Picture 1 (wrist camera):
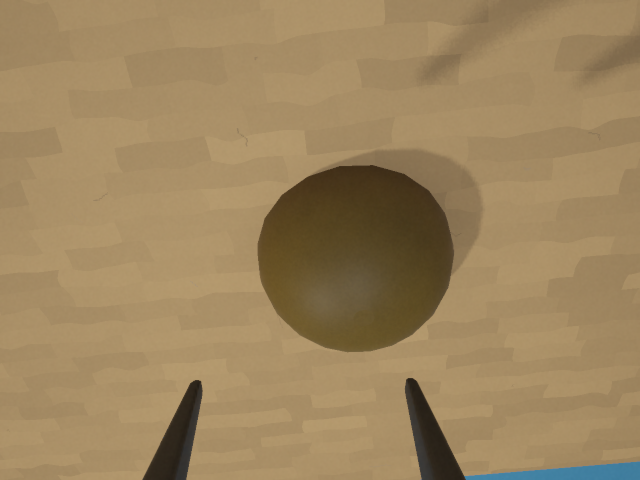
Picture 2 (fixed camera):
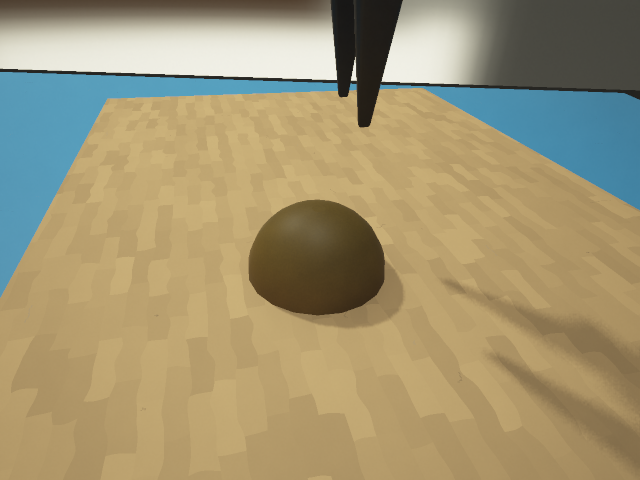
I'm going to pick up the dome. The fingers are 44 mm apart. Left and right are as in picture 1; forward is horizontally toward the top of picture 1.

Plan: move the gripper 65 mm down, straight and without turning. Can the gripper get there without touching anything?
No.

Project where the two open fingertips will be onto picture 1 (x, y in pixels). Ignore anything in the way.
[236, 229] and [371, 229]

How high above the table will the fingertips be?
11 mm
